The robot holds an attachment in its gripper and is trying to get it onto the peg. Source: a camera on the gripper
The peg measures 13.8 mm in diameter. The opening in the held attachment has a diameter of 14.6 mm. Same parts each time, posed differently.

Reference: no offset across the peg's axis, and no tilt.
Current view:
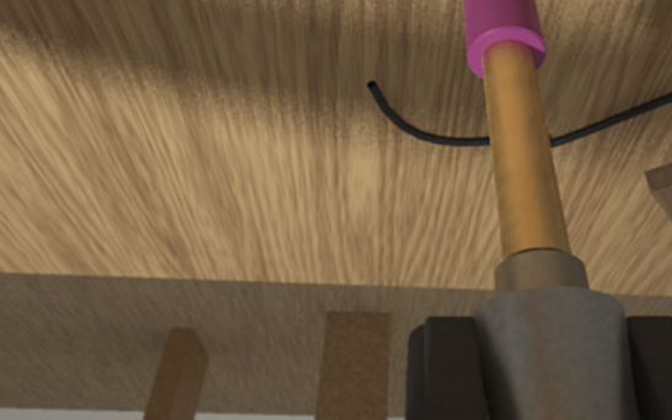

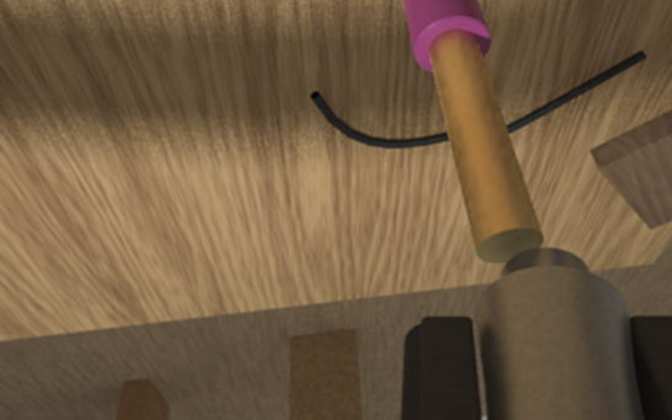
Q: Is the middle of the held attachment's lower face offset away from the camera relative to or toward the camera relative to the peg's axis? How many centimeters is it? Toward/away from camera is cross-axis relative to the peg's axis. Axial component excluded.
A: away, 0.76 cm
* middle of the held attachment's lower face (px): (545, 277)

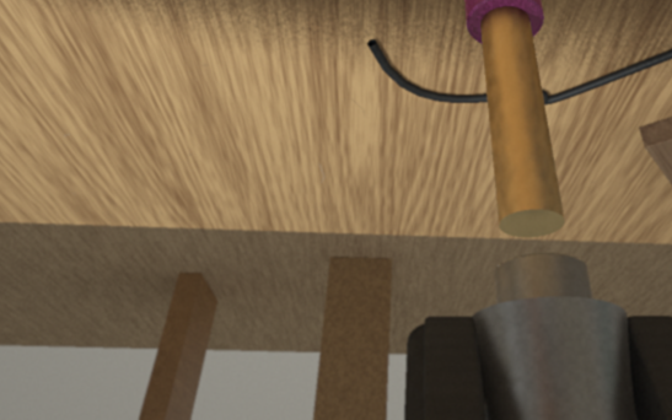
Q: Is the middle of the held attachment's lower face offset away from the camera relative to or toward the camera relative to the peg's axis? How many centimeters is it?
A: toward, 0.25 cm
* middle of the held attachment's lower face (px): (540, 269)

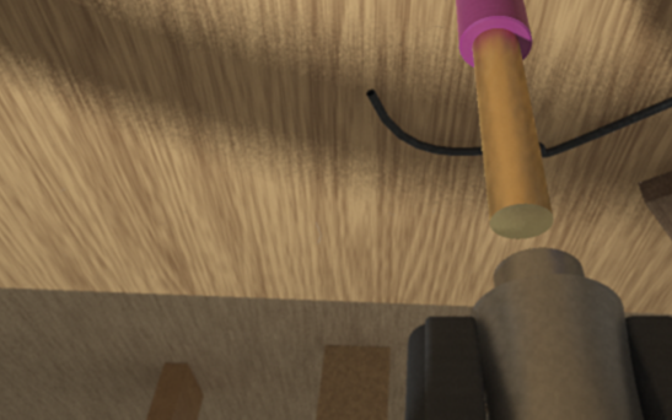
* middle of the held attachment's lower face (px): (537, 274)

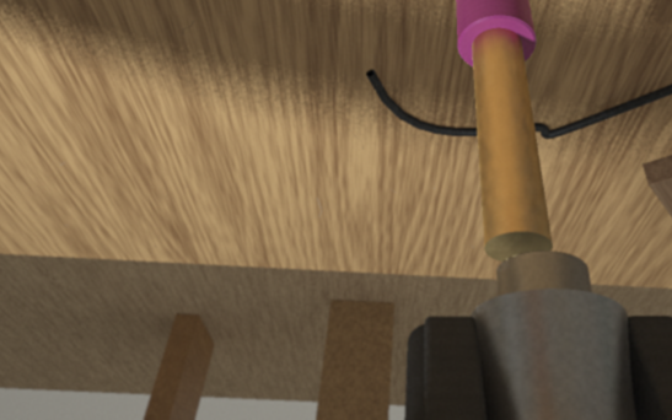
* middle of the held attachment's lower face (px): (541, 270)

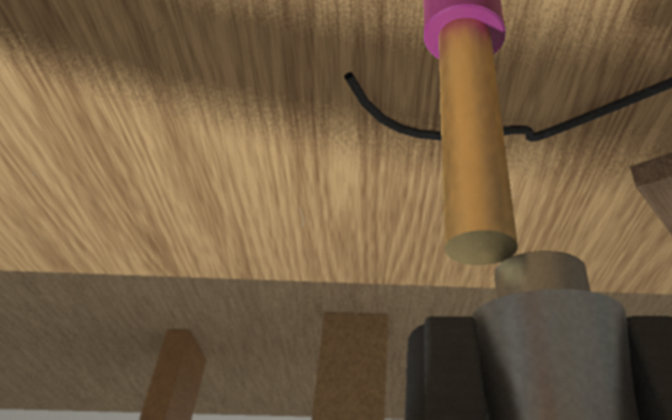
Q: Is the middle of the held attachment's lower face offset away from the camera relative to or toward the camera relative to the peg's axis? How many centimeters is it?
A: away, 0.99 cm
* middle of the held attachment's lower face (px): (539, 270)

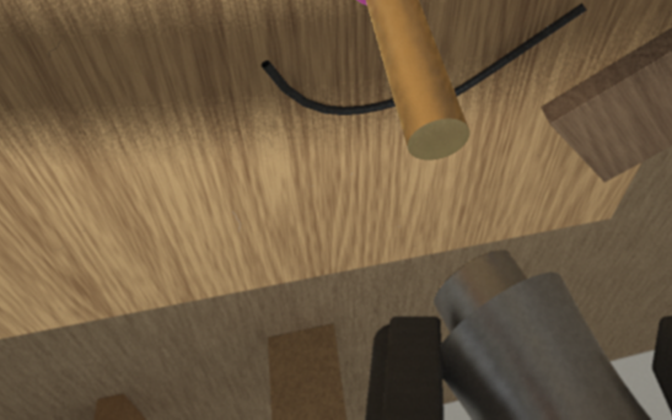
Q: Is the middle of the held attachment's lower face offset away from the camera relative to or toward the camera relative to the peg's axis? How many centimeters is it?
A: away, 1.16 cm
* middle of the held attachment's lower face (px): (472, 278)

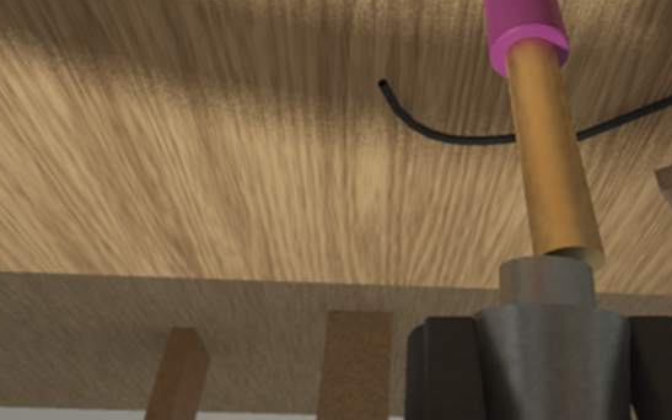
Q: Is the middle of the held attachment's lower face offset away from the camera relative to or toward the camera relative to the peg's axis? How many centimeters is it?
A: toward, 0.25 cm
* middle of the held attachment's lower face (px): (544, 268)
